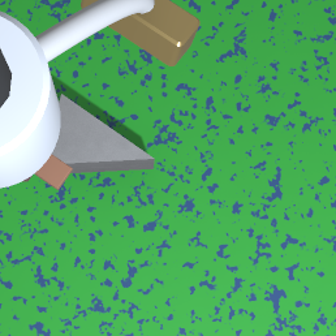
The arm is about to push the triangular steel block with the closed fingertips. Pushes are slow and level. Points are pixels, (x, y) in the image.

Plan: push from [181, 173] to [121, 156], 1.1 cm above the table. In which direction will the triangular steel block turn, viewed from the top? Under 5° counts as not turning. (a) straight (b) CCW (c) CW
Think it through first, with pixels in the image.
In the image, it goes mostly left.
The center of mass is at [86, 144].
The push's line passes through the center of mass.
Pushing left, through the center of mass, slides it with almost no turn.
Answer: a
